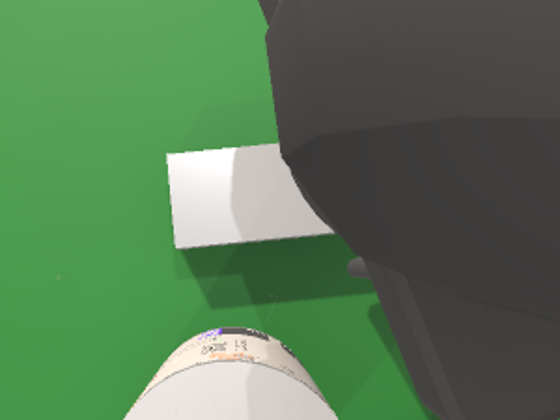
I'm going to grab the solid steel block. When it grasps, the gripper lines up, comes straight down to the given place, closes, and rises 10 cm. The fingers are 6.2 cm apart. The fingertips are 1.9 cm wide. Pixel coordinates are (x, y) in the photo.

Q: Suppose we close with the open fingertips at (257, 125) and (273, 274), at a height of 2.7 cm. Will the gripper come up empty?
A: Yes.
